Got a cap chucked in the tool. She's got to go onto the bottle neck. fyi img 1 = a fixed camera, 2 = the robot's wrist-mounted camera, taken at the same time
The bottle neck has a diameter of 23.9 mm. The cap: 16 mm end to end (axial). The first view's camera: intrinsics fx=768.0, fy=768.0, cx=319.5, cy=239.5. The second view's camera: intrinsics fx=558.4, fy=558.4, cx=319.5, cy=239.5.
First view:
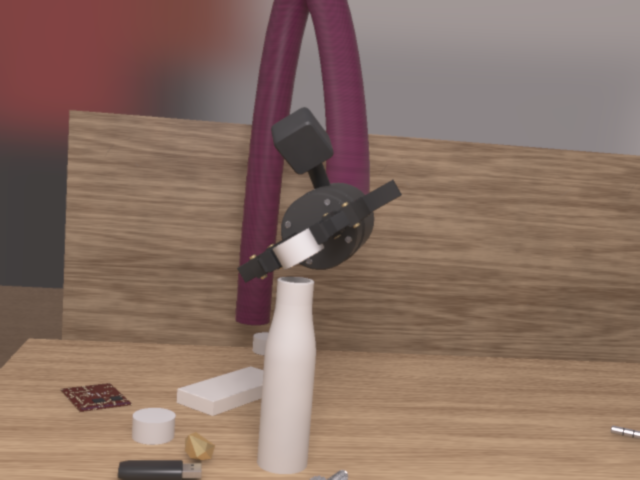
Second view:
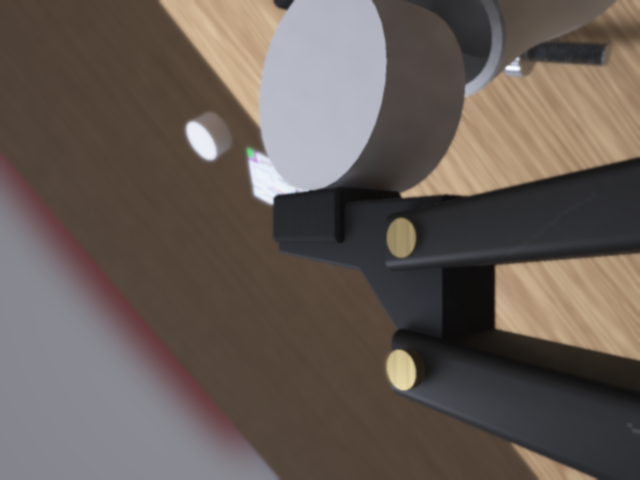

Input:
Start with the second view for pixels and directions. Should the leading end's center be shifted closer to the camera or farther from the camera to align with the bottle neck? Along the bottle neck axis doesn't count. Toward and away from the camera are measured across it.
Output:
Closer
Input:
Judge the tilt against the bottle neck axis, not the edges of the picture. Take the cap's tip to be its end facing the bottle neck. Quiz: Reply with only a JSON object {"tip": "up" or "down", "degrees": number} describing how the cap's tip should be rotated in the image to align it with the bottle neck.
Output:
{"tip": "up", "degrees": 34}
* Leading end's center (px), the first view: (304, 258)
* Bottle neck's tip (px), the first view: (295, 280)
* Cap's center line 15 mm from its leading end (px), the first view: (293, 238)
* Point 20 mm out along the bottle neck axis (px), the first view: (298, 250)
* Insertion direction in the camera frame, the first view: [-0.08, 0.99, 0.13]
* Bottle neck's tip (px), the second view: (438, 34)
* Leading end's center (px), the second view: (391, 103)
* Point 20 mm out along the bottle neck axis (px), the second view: (369, 83)
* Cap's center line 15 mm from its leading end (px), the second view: (318, 88)
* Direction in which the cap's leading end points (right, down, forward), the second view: [0.79, 0.00, 0.62]
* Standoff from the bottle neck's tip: 15.1 mm
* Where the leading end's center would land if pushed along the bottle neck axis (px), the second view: (440, 66)
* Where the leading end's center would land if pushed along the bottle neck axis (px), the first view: (302, 281)
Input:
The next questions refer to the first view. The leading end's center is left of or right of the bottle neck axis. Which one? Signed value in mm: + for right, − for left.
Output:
4.7
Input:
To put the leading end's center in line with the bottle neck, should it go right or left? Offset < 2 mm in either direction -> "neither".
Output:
Left
